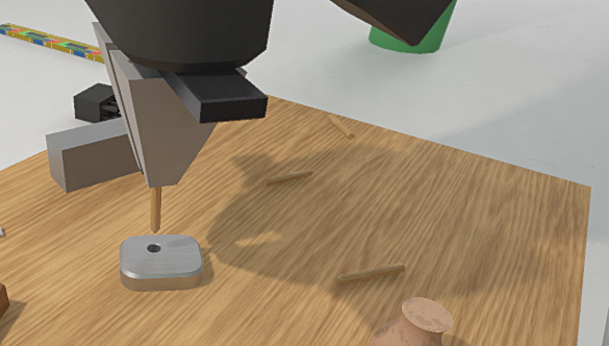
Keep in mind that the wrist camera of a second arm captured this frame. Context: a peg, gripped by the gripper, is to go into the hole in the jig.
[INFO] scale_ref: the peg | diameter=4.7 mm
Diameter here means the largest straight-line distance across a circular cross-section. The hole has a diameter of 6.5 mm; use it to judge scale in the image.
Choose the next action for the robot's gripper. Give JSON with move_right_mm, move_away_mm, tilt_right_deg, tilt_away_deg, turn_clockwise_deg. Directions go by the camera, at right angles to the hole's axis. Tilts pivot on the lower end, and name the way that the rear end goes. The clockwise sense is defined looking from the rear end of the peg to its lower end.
{"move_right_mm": -0.4, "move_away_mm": 0.1, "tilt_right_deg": 0, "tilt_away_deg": 0, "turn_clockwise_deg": 0}
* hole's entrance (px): [154, 248]
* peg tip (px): [155, 232]
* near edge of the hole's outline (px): [154, 252]
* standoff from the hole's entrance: 9 mm
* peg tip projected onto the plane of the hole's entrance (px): [154, 248]
